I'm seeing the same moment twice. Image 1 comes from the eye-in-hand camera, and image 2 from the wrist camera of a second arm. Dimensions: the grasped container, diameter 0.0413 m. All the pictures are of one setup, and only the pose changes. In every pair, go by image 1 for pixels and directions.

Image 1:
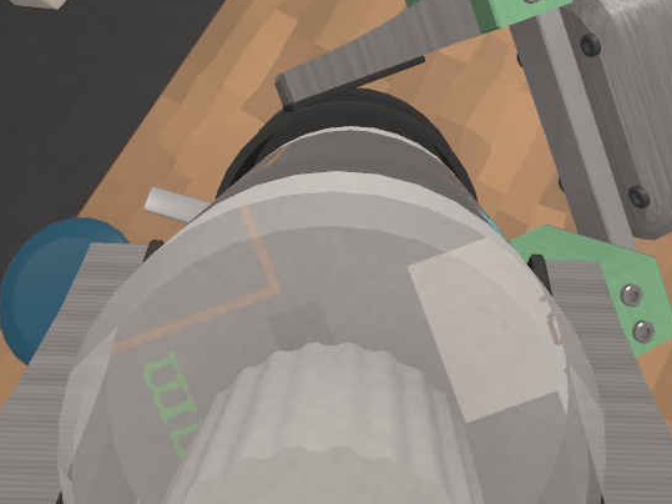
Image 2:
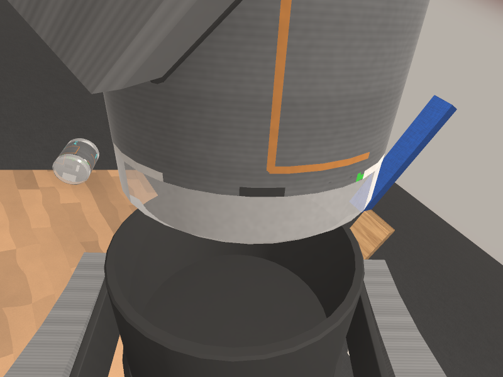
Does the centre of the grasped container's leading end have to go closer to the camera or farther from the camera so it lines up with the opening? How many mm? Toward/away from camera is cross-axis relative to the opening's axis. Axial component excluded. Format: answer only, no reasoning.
2.1 mm farther
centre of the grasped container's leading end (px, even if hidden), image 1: [352, 253]
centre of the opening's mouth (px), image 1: [347, 237]

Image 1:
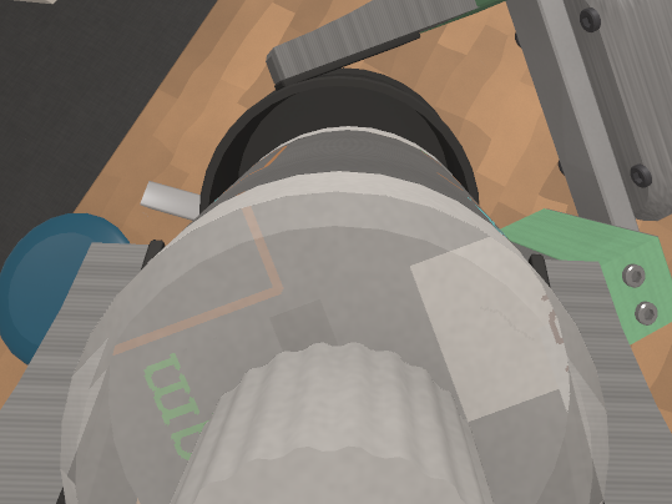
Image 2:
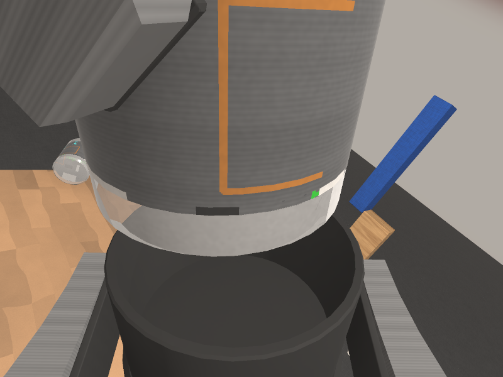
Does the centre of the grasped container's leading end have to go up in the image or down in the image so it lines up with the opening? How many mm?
2.6 mm up
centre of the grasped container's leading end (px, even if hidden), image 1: [349, 253]
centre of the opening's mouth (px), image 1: [340, 217]

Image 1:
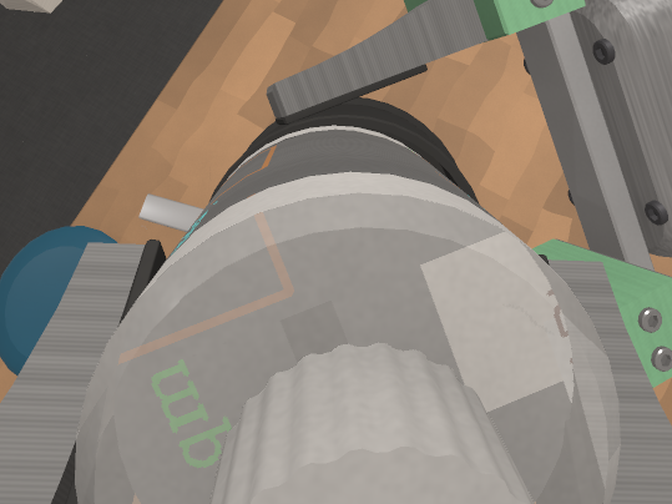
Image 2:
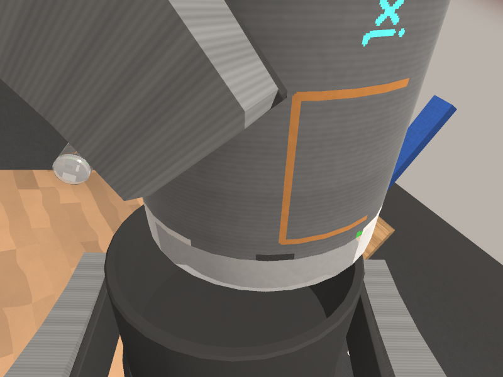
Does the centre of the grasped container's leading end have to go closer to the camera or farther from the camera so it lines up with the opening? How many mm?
3.9 mm farther
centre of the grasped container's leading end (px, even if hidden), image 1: [334, 252]
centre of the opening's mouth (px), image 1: [344, 261]
